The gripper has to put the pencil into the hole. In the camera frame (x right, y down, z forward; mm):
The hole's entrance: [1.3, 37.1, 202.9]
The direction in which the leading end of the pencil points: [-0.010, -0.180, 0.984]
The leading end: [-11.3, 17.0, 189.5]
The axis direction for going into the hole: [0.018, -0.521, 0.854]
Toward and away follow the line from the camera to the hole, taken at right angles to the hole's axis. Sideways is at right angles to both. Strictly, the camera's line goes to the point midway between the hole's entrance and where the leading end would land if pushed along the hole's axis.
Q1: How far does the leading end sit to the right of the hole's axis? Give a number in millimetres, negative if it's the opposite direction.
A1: -14
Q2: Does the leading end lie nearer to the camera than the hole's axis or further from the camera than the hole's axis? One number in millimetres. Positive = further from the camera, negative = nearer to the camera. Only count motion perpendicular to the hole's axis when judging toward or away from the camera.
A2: -23
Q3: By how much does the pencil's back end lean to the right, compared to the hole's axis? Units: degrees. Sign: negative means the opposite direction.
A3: 0
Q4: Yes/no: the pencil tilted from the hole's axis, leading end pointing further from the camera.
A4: yes
